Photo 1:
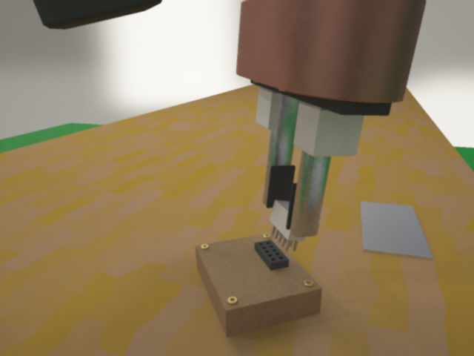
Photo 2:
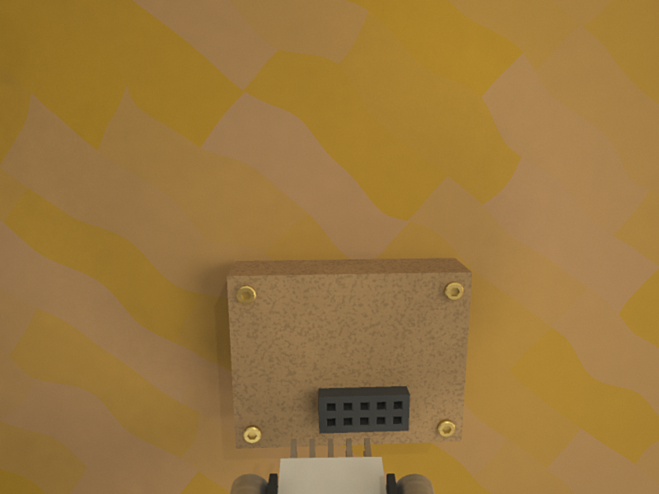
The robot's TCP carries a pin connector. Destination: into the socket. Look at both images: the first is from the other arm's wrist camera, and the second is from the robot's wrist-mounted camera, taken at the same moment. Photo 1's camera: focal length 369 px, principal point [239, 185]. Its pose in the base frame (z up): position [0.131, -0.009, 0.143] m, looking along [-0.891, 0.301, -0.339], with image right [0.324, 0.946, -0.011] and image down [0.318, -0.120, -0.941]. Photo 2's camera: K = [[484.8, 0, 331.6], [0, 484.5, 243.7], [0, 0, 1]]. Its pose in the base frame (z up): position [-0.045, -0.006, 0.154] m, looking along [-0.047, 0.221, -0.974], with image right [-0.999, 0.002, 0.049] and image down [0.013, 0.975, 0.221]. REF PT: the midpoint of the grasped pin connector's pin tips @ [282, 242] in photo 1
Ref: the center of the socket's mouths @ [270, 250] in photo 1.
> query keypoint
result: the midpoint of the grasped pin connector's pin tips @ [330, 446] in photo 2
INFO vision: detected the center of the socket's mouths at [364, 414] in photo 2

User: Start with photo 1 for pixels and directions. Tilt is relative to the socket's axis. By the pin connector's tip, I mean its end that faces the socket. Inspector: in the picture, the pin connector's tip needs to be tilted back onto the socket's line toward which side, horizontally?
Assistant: Right

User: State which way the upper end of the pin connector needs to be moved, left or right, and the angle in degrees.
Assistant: Left, 14 degrees

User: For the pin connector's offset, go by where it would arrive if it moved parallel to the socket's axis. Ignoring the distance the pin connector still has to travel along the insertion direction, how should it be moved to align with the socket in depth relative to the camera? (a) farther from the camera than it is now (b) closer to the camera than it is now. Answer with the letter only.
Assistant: a

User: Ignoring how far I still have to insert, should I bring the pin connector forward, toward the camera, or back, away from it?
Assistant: I should bring it back.

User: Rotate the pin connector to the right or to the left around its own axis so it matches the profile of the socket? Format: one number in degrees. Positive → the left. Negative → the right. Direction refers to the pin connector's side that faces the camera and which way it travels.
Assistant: 0

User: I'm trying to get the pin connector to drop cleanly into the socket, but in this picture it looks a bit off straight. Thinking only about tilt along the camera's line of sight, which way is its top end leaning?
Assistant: Away from the camera

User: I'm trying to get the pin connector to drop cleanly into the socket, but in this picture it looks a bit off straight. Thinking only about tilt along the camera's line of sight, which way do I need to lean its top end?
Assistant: Toward the camera
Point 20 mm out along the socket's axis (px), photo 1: [271, 222]
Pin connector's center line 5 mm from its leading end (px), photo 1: [284, 234]
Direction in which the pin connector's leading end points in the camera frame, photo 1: [-0.23, 0.93, 0.27]
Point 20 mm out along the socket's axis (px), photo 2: [373, 456]
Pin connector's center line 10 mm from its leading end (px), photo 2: [331, 478]
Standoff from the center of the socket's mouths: 11.2 mm
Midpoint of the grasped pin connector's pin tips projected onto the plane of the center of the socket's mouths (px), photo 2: [328, 423]
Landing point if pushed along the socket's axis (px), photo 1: [282, 258]

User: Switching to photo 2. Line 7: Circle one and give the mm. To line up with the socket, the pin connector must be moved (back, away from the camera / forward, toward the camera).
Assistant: Forward, toward the camera, 1.5 mm

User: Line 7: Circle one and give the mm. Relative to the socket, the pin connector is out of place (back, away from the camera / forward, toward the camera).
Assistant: Back, away from the camera, 1.5 mm
